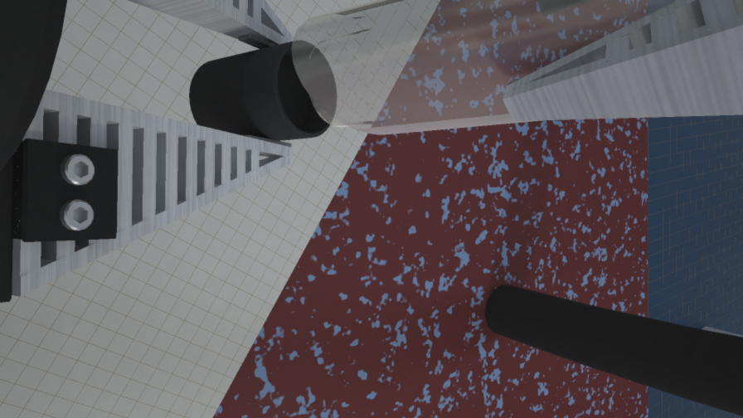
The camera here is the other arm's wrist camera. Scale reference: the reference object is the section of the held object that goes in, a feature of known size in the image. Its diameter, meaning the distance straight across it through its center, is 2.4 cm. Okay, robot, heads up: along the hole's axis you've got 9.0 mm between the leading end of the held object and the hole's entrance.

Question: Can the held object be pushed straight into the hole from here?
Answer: Yes. It's lined up and straight, so slide it straight in.
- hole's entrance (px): x=308, y=89
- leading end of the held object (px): x=333, y=83
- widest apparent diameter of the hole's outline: 90 px
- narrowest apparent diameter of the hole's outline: 56 px
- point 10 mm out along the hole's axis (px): x=336, y=84
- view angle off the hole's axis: 50°
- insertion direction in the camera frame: [-0.83, 0.00, 0.56]
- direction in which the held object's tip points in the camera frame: [-0.83, 0.00, 0.56]
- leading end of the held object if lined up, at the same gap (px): x=333, y=85
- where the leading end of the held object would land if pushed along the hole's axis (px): x=308, y=88
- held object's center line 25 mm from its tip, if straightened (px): x=412, y=70
